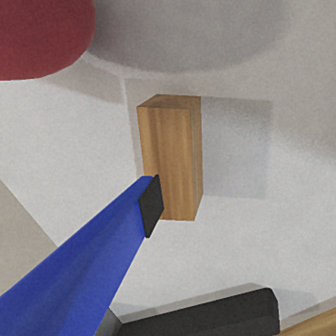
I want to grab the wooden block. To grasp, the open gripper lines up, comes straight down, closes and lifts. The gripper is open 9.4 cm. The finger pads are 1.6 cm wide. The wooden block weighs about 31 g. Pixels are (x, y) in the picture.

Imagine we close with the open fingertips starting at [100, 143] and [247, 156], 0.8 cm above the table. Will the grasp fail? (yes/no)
no
